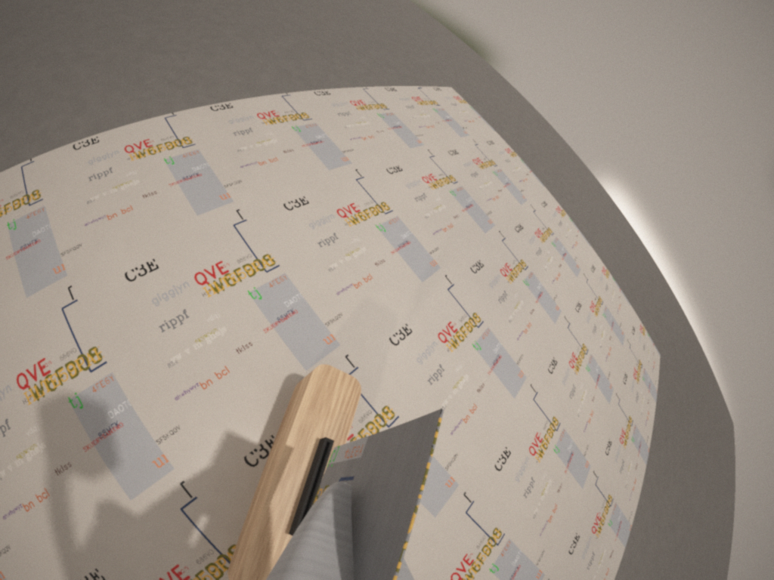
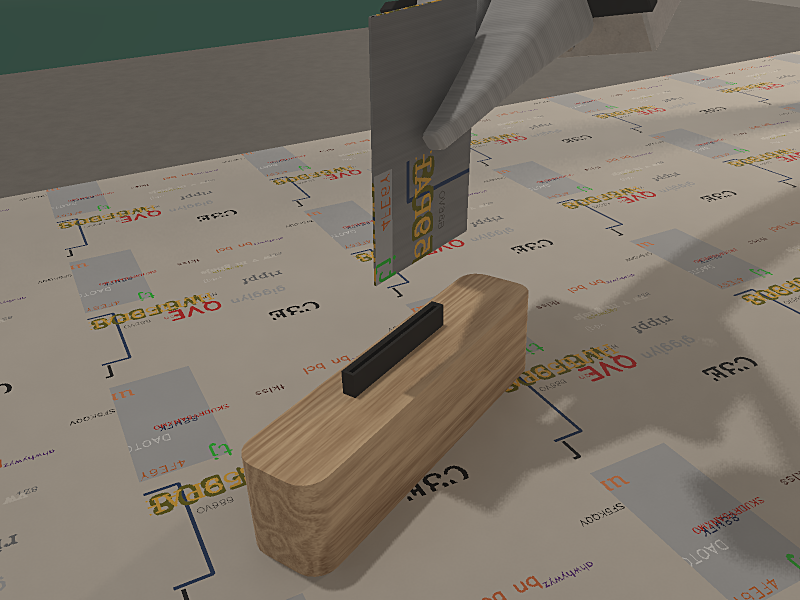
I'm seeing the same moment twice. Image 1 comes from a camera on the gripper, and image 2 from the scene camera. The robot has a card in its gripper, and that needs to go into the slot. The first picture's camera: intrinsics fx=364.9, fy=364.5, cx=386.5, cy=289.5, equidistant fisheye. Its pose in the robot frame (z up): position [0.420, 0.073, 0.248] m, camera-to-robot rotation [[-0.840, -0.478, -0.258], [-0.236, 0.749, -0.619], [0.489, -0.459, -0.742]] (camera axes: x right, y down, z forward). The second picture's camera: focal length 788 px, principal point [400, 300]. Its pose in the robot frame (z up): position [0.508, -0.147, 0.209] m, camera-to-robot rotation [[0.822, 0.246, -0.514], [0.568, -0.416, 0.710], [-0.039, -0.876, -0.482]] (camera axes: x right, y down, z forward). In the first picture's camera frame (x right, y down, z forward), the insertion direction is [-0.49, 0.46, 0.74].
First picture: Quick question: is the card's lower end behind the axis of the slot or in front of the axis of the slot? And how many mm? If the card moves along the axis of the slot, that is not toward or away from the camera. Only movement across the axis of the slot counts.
in front, 10 mm
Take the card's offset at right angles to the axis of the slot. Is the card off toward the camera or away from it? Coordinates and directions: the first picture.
toward
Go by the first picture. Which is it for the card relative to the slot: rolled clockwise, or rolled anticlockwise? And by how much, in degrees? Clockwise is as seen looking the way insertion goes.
clockwise, 3°
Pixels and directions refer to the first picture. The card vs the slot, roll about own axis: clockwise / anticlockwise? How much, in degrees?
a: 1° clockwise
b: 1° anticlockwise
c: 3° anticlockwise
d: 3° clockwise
d
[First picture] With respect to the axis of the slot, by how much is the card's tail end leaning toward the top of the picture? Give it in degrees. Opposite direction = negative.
1
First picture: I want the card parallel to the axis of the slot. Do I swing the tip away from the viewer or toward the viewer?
toward
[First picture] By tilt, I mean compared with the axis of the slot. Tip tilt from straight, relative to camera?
3° away from the camera.
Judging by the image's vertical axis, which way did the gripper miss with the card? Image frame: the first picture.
Down
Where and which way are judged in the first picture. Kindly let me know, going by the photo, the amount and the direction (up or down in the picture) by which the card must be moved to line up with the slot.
Up, 6 mm
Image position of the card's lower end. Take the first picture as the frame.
[314, 500]
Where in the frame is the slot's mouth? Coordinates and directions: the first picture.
[314, 487]
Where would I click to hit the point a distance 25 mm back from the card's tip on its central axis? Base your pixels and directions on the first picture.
[333, 502]
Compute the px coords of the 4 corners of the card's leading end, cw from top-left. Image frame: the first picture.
[333, 449], [335, 450], [296, 552], [294, 551]
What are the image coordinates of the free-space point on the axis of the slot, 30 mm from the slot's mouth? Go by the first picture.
[335, 488]
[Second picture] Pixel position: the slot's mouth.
[395, 335]
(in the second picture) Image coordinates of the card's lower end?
[423, 256]
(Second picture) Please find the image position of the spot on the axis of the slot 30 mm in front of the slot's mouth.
[392, 263]
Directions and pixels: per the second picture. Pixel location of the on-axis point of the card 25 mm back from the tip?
[424, 191]
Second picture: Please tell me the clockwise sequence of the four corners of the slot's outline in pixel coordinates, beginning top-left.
[349, 369], [432, 304], [436, 305], [353, 370]
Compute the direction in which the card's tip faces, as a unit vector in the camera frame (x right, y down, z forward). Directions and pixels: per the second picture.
[0.00, 0.86, 0.51]
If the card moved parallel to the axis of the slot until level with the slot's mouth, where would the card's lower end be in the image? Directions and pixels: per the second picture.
[425, 330]
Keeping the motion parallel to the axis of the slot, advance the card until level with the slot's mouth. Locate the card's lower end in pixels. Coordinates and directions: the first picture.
[296, 497]
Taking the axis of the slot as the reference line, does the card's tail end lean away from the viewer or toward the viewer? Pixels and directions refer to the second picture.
toward
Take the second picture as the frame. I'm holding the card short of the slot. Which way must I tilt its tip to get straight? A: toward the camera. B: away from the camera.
A
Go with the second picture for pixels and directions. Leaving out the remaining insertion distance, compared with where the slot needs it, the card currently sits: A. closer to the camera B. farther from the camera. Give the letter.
B
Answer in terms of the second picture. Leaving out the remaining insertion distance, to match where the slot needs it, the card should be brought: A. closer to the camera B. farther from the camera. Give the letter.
A
